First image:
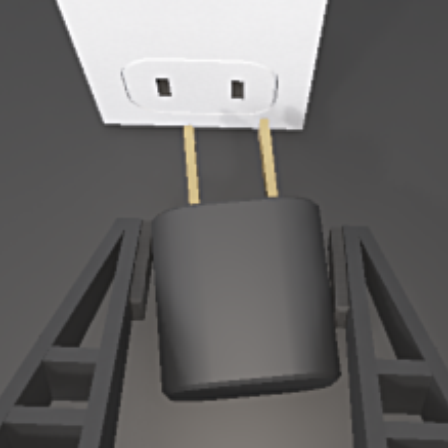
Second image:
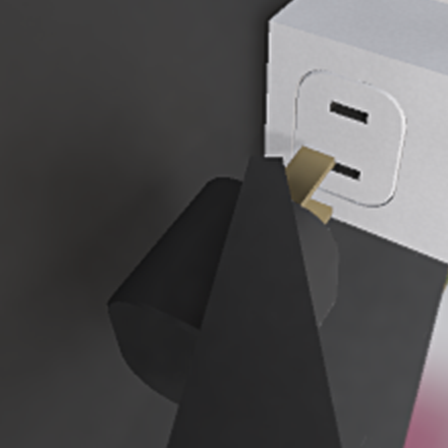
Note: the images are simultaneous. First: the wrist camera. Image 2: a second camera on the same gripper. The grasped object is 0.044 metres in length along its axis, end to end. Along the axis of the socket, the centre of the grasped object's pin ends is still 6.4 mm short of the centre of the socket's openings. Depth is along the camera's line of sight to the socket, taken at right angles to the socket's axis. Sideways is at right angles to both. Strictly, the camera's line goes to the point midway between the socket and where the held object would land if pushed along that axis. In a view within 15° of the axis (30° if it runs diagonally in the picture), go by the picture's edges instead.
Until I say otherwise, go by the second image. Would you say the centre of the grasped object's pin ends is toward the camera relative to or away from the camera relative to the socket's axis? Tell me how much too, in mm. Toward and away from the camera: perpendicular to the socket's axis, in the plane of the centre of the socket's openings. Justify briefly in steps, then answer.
The second image: tip at (319,178), socket at (345,141)
The first image: tip at (226,128), socket at (200,88)
Let g be the gap along the axis, d the offset away from the second image's camera, and s the offset to the right in the second image
s ≈ 0.7 mm
In the second image it looks 7.9 mm out along the axis: 0.67 g + 0.74 d = 7.9
In the first image it looks 4.7 mm across the axis (right is positive): 0.93 d + 0.37 s = 4.7
Solving: g = 6.5 mm, d = 4.8 mm
=> 4.8 mm away
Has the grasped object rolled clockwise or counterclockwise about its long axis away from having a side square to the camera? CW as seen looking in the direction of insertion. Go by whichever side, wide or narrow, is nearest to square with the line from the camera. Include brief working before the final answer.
Across its tip, its midline runs from (303,172) to (335,185)
Square to the camera, that would run from (304,168) to (333,189)
So it's rolled about 23° counterclockwise
=> Counterclockwise
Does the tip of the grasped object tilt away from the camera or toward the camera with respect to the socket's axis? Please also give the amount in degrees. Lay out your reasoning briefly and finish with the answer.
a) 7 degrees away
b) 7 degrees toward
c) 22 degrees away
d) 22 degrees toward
Tip at (319,178)
30 mm back along its center line: (229,302)
If it were straight, that would be at (229,286)
The difference has a component of 13.1 px away from the camera
At about 3.65 px/mm, that's 13.1 / 3.65 = 3.6 mm
Its back end leans asin(3.6 / 30) = 7° that way, so its tip points toward the camera
=> b
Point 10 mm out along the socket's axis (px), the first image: (197,143)
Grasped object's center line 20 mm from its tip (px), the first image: (237,241)
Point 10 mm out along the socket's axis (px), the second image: (319,172)
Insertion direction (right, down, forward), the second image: [0.51, -0.58, 0.63]
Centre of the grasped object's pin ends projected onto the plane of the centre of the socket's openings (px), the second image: (335,159)
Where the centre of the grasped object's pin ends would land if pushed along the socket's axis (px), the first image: (227,93)
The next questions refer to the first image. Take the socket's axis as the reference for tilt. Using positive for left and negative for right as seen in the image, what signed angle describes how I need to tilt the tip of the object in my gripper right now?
-7°
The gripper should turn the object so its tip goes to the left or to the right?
So the tip goes to the right.
